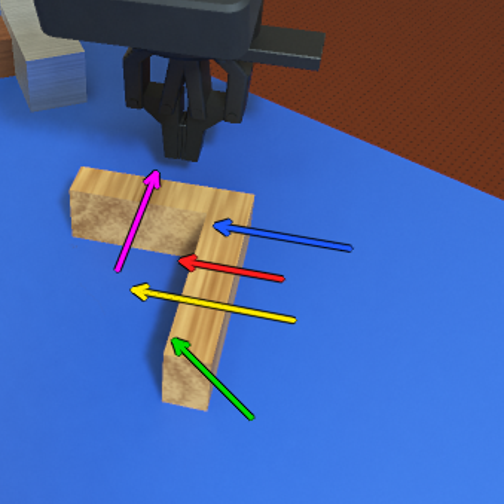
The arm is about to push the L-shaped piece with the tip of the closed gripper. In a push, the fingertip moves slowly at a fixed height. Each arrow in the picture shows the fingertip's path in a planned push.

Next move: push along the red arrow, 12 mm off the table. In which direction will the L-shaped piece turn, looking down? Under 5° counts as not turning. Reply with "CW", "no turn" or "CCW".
no turn
